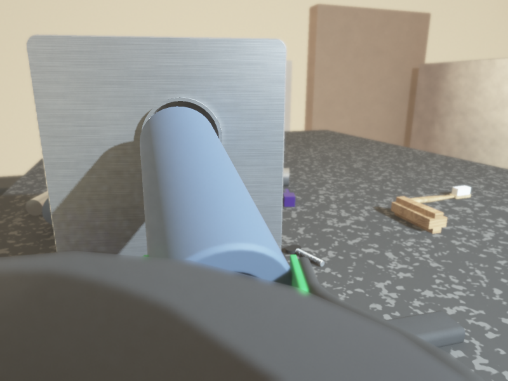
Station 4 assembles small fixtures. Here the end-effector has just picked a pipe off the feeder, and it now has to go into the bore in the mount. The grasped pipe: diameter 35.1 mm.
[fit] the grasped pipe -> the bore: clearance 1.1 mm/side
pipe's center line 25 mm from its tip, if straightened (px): (172, 152)
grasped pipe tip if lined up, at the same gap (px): (179, 143)
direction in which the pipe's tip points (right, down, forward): [-0.28, -0.48, 0.83]
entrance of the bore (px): (182, 138)
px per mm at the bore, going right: 2.0
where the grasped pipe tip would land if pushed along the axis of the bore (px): (181, 138)

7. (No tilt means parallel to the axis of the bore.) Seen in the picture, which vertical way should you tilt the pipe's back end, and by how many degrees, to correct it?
Up, 14°

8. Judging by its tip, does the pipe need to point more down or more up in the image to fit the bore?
down

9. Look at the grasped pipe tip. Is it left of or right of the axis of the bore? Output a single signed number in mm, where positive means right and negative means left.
-0.2
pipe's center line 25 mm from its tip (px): (185, 166)
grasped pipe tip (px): (178, 143)

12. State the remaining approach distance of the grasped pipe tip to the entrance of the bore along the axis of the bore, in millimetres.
Can't tell exactly from nearly end-on: about 5 to 25 mm. A look from the side would settle it.
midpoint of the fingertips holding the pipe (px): (220, 277)

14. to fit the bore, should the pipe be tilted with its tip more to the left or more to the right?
right

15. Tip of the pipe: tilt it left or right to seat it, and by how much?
Right by 11°
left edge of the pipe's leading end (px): (140, 146)
